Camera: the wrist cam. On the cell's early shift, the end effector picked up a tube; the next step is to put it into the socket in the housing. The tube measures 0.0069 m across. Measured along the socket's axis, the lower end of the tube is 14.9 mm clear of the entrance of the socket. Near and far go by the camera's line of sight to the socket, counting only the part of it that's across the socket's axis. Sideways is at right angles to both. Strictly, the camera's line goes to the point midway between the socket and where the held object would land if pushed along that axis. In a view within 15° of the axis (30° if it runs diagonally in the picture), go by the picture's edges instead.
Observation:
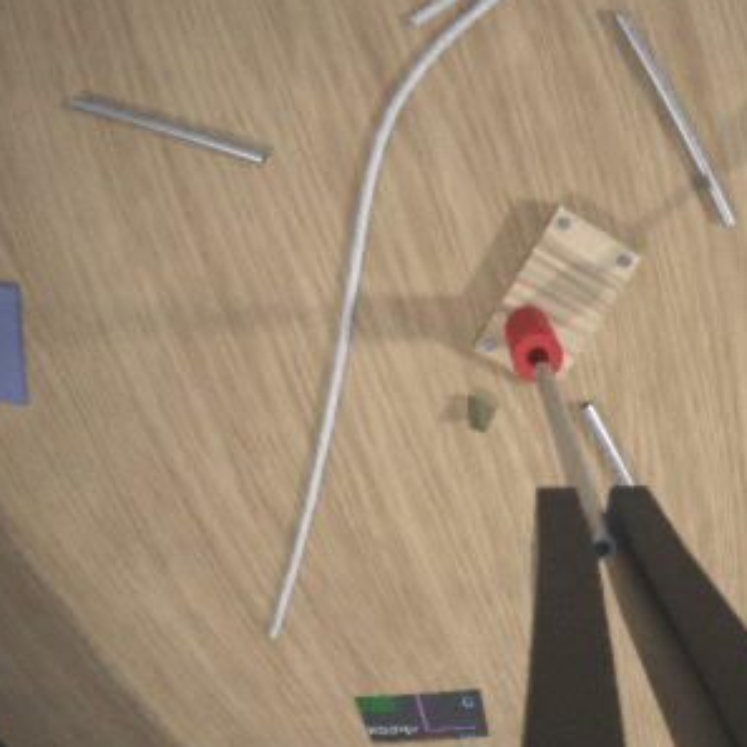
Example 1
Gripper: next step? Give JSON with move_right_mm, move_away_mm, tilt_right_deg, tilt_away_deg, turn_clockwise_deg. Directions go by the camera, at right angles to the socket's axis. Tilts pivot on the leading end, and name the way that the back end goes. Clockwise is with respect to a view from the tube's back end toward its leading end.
{"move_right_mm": -0.1, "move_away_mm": 0.3, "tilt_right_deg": 0, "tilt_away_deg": 0, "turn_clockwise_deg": 0}
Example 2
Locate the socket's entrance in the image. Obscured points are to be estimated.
[537, 358]
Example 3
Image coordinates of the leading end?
[542, 371]
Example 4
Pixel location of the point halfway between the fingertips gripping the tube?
[589, 521]
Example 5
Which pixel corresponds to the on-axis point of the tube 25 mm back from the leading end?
[551, 398]
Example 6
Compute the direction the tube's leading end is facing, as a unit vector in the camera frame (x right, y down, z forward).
[0.00, -0.42, 0.91]
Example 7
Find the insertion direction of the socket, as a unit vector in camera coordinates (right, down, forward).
[0.00, -0.42, 0.91]
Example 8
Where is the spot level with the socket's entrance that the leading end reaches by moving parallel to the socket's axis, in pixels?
[537, 357]
